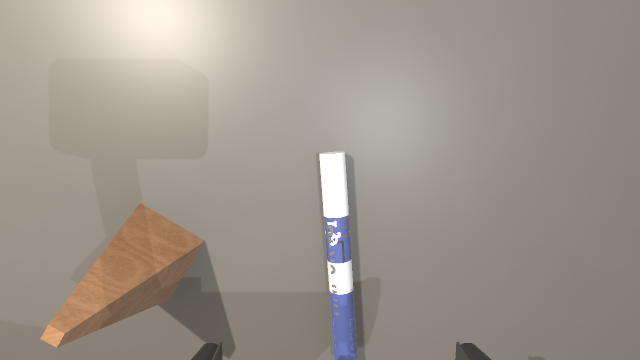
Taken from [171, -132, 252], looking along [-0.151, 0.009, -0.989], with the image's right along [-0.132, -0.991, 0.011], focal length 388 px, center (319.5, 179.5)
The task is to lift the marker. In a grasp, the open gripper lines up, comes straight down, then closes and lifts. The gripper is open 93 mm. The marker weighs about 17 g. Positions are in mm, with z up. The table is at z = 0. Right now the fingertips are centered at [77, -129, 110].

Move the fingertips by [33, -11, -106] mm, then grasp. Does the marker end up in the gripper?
Yes.

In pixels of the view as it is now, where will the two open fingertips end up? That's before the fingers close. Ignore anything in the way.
[268, 210] and [410, 211]

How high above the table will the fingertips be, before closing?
3 mm
